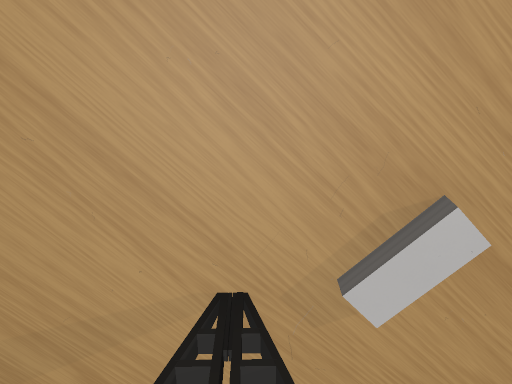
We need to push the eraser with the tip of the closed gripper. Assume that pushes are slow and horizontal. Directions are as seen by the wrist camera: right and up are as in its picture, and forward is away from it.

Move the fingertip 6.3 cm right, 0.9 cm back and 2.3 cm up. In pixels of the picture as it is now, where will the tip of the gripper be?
(388, 246)

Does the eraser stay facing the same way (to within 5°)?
Yes.

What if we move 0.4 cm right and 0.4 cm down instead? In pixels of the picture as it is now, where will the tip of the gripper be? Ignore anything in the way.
(243, 307)

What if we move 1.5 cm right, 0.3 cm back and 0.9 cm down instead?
(269, 321)
